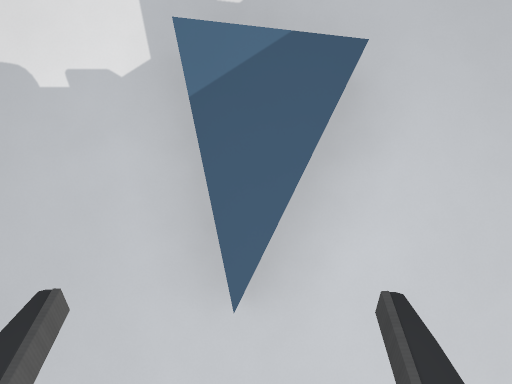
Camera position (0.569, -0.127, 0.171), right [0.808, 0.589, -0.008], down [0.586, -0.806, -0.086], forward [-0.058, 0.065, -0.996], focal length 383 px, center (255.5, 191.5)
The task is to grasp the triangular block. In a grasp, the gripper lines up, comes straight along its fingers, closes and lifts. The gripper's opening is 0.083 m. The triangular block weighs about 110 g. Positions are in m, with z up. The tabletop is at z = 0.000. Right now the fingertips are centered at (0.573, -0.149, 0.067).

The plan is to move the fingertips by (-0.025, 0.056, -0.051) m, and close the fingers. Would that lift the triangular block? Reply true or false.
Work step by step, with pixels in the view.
Open fingertips: (166, 127) and (367, 128)
Their height above the table: 0.017 m
Way in: clear.
The fingers overlap it by 0.020 m from their tips.
Width at the pads: 0.053 m
Once gripped, the pads press on it about 20° from head-on.
Weight: about 110 g
Center of mass: (258, 128)
The pads can hold that.
Answer: true

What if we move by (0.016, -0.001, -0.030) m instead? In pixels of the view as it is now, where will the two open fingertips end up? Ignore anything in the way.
(145, 312) and (389, 314)

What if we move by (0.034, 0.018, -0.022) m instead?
(215, 302) and (474, 305)

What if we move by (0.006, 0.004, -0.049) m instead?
(145, 275) and (356, 277)

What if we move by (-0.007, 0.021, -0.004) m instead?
(101, 218) and (395, 220)

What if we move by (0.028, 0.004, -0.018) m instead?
(174, 332) and (442, 334)

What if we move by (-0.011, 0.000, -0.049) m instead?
(107, 258) and (316, 259)
